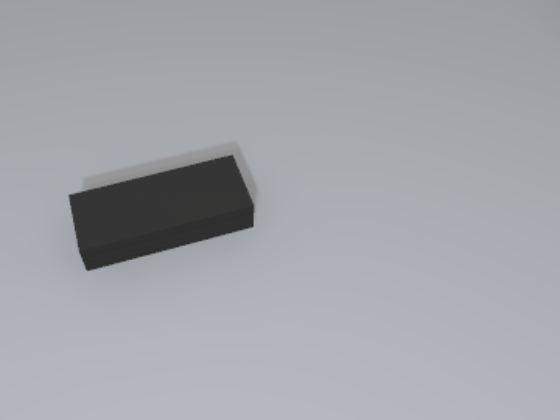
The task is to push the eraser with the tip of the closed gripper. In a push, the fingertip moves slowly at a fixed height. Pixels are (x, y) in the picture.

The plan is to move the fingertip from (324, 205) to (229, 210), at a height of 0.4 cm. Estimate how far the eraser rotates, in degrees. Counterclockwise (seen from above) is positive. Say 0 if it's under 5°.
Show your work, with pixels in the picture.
In the picture, it goes mostly left.
The center of mass is at (162, 211).
The push's line passes through the center of mass.
Pushing left, through the center of mass, slides it with almost no turn.
Answer: 0
